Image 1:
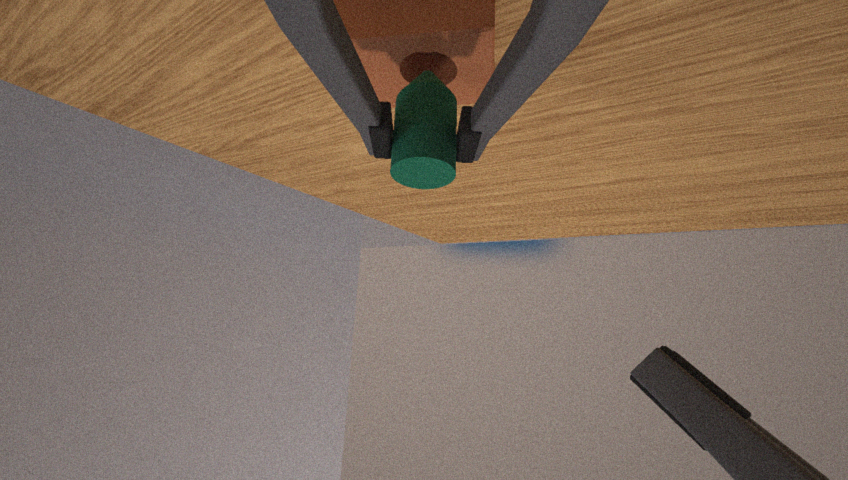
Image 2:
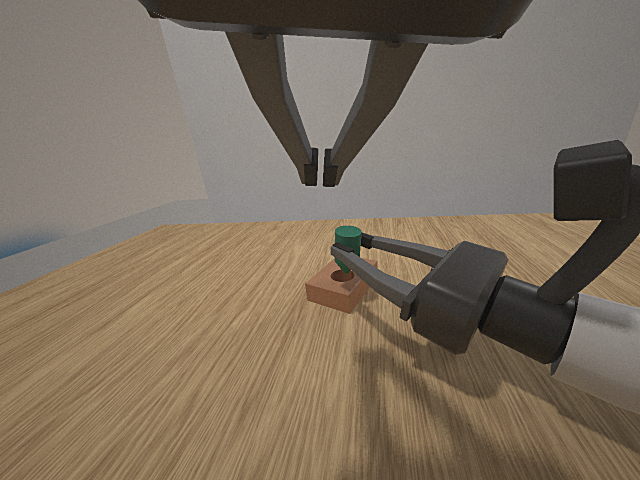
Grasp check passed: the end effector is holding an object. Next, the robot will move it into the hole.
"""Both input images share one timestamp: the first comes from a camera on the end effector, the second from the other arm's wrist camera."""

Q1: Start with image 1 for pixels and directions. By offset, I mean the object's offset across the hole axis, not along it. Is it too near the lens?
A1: Yes
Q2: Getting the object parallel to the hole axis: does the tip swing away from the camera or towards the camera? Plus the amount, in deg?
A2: 8° towards
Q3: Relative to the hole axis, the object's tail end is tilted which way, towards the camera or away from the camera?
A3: Towards
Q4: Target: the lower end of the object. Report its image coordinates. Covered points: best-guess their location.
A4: (427, 74)
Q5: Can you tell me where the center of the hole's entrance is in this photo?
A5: (428, 71)
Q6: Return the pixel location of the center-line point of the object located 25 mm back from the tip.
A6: (425, 120)
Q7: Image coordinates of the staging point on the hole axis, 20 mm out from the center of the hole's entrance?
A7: (426, 109)
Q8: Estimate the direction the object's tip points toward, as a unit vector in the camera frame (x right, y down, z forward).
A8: [0.04, -0.95, 0.32]
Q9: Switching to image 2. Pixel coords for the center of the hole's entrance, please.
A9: (342, 275)
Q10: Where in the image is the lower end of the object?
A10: (346, 272)
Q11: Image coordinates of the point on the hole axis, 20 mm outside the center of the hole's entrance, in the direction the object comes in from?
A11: (341, 259)
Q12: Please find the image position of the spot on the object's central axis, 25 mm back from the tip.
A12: (347, 253)
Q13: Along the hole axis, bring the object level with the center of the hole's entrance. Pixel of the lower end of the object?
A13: (346, 276)
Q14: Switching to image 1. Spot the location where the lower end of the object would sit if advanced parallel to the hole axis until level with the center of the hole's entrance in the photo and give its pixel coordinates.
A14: (428, 63)
